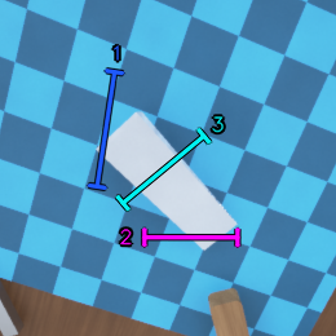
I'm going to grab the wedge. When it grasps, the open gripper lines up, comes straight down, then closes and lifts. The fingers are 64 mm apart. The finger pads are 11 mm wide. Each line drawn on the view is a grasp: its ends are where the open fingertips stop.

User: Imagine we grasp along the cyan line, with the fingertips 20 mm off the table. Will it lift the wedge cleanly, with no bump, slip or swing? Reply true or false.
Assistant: true
